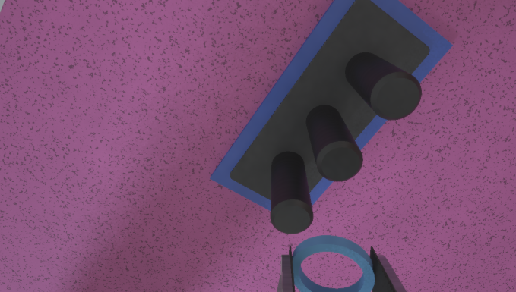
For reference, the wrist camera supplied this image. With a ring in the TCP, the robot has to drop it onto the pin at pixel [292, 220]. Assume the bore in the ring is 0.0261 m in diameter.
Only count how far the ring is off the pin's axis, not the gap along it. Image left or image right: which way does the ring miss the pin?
Image right
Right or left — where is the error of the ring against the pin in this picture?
Right
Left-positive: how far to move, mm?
14.4 mm
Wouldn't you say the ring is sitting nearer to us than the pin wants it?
No
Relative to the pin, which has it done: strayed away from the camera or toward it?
away
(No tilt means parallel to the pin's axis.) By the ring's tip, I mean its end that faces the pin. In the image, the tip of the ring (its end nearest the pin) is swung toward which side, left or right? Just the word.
right
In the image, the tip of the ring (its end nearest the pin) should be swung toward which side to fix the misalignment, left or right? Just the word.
left
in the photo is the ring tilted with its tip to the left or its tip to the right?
right
